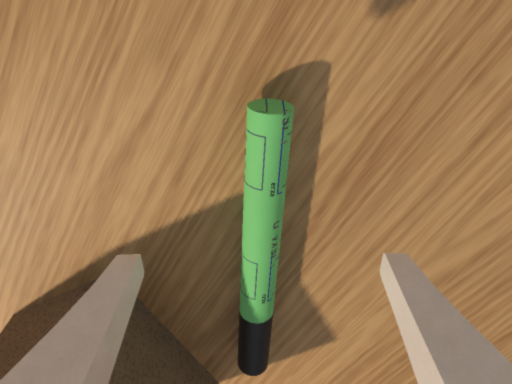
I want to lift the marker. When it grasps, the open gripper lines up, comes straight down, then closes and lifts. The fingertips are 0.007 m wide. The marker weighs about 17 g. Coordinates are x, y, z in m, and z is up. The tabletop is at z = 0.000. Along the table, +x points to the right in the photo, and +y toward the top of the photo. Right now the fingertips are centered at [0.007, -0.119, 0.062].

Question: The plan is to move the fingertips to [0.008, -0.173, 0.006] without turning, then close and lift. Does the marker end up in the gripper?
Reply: Yes
